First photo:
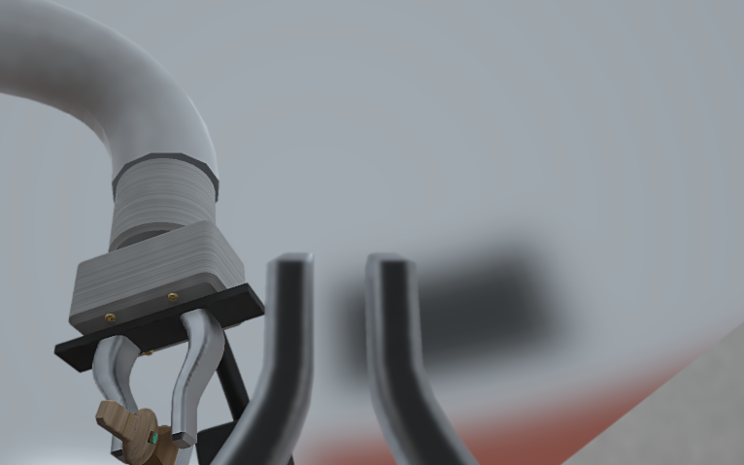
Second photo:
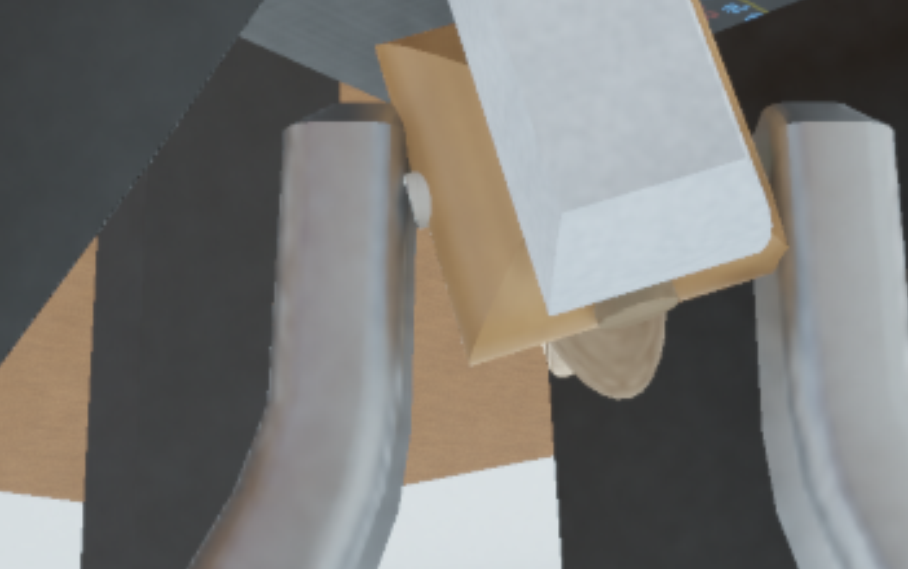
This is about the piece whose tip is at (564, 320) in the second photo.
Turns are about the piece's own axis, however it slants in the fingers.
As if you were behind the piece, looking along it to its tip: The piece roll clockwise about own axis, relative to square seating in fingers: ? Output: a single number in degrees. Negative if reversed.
-17.2

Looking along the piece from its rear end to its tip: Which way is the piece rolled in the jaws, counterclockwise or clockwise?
Counterclockwise

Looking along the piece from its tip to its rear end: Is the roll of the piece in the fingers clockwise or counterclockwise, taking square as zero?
Clockwise

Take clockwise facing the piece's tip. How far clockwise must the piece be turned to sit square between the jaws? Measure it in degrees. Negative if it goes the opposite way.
-17.2

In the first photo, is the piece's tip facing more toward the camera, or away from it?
Toward
